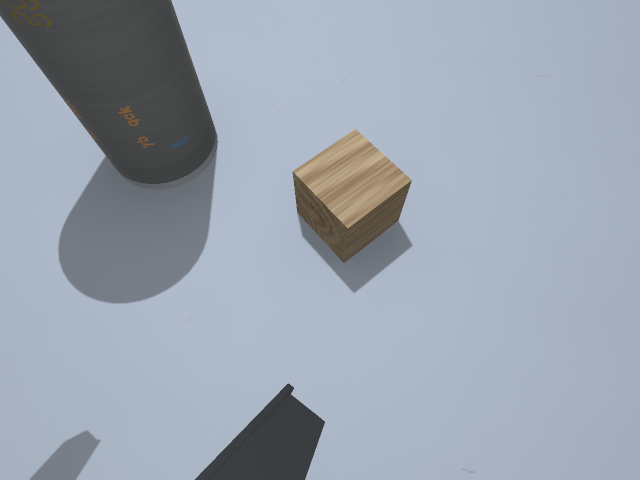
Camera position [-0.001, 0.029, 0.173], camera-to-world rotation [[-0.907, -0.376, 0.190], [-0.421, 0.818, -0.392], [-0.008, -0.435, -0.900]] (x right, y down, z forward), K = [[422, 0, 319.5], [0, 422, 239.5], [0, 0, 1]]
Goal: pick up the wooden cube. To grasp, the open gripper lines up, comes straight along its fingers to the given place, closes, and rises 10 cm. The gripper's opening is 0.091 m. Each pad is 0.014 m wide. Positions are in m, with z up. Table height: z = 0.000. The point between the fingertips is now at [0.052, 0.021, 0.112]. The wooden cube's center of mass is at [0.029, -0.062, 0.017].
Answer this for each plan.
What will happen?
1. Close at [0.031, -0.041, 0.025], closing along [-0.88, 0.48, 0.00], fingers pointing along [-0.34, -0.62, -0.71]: A finger catches its edge, and pushes it aside.
